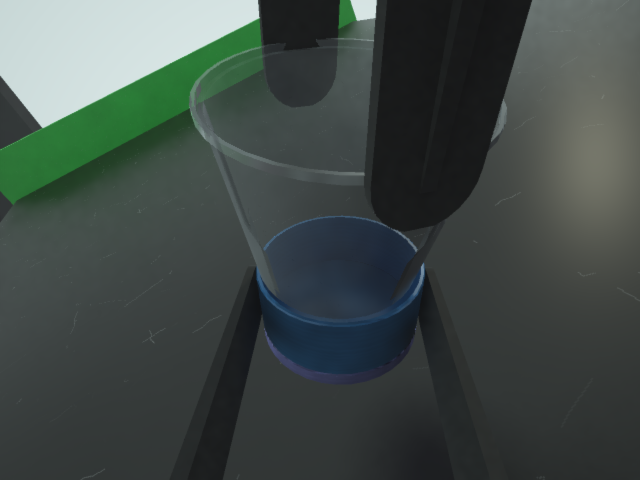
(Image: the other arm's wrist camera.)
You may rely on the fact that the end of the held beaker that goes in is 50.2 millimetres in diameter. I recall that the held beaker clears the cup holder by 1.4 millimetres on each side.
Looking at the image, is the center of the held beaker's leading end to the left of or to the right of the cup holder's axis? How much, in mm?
left, 0.9 mm

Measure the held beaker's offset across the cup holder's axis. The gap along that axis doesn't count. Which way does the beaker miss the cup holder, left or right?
left

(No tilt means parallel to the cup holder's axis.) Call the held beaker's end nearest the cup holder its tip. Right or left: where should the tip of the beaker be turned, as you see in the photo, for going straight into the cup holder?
right

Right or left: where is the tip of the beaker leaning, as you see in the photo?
left

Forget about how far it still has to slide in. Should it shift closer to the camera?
No
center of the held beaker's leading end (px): [337, 254]
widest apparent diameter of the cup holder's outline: 161 px
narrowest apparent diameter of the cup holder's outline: 105 px
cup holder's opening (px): [339, 261]
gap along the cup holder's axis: 6.2 mm
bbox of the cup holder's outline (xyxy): [259, 217, 420, 322]
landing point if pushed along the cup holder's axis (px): [337, 268]
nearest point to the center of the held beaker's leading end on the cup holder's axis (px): [339, 247]
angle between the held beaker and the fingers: 7 degrees

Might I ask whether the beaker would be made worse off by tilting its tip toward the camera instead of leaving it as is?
No

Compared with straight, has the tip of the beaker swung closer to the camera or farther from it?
farther
